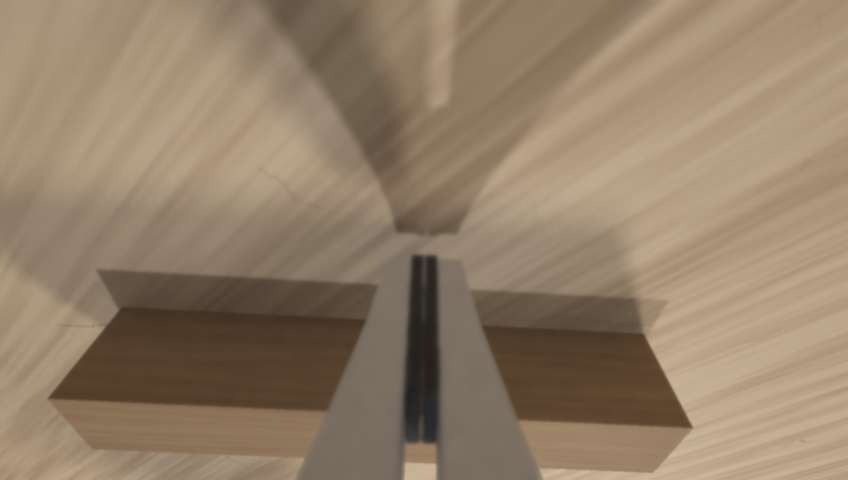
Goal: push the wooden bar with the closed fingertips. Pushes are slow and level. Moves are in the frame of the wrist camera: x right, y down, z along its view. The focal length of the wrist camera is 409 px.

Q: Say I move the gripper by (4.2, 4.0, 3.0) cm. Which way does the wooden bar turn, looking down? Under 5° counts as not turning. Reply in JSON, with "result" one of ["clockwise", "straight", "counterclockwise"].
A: {"result": "clockwise"}
